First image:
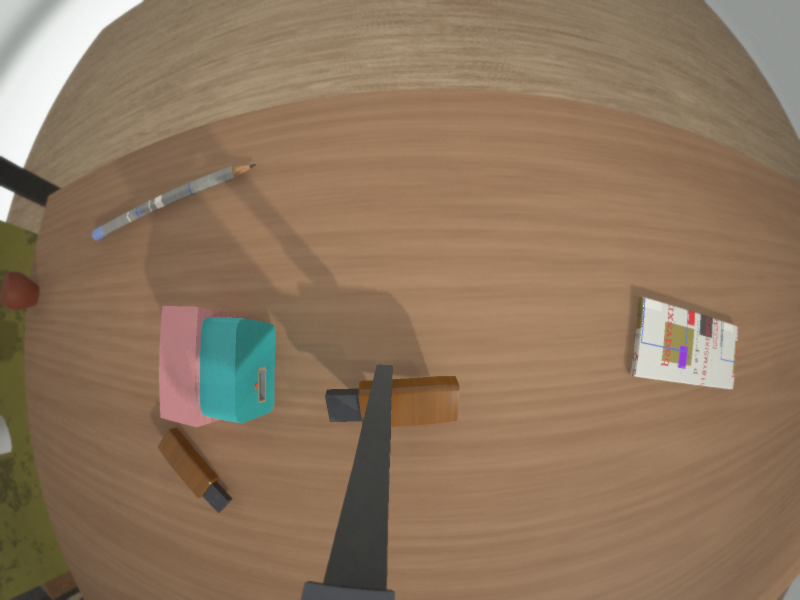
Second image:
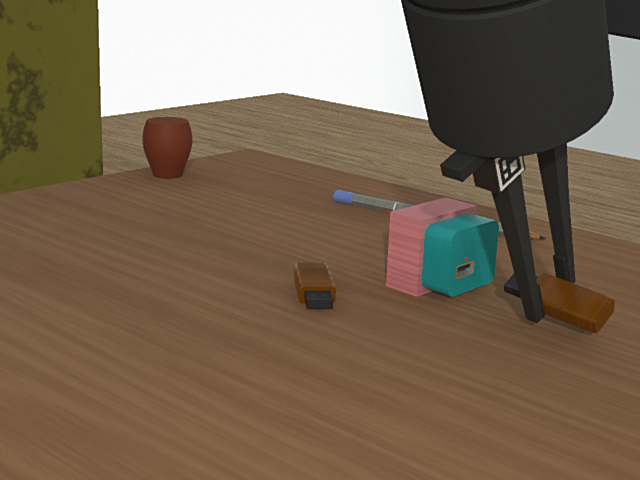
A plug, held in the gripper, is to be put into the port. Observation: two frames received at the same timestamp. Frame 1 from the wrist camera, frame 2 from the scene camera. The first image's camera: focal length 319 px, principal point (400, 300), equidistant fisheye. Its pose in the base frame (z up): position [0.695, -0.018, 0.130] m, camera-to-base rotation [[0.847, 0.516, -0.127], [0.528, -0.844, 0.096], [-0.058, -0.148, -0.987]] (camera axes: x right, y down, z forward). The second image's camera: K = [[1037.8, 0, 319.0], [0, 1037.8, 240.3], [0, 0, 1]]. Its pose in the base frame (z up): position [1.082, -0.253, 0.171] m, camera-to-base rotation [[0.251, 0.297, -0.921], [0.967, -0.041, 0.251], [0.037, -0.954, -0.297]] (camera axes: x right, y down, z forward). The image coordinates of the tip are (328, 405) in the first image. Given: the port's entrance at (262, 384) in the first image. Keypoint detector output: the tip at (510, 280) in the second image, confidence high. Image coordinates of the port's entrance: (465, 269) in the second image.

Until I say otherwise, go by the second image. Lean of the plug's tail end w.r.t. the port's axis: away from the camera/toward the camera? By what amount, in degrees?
6 deg away
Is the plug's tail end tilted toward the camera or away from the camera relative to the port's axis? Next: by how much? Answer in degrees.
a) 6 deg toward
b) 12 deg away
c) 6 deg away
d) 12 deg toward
c
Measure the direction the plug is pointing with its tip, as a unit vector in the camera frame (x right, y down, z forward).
[-0.76, -0.31, 0.58]
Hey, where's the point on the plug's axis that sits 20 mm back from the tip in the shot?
(550, 295)
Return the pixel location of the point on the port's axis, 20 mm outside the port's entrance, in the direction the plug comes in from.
(500, 280)
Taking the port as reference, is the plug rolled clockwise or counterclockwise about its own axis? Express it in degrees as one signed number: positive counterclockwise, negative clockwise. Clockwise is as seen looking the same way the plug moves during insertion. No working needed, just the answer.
27
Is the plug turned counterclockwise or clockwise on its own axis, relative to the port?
counterclockwise
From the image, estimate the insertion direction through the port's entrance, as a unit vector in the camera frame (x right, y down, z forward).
[-0.71, -0.23, 0.66]
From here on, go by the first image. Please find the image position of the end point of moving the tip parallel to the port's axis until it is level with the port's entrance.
(257, 398)
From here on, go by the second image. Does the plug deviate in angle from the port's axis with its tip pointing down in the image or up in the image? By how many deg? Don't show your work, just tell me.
3 deg up
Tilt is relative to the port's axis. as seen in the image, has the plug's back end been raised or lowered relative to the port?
it's been lowered.
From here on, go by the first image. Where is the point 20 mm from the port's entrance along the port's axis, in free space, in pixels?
(308, 389)
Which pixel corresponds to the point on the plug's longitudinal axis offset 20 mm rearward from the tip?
(383, 404)
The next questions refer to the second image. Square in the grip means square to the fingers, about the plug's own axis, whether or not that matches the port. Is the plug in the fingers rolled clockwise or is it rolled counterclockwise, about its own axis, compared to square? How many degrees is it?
0 deg
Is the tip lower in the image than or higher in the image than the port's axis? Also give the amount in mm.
1.7 mm higher
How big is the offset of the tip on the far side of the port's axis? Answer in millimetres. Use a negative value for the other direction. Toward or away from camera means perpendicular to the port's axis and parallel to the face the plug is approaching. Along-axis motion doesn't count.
-6.1
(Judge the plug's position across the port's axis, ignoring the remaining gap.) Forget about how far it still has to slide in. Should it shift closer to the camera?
No
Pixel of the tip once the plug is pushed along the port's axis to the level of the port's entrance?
(459, 264)
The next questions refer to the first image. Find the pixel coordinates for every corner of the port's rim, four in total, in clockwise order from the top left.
(259, 369), (265, 368), (265, 399), (259, 401)
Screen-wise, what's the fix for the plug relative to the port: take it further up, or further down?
Take it further up on the screen.
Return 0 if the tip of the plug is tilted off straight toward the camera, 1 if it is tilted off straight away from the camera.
0
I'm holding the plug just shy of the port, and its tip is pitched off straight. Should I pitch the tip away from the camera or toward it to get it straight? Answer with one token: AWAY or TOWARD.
AWAY
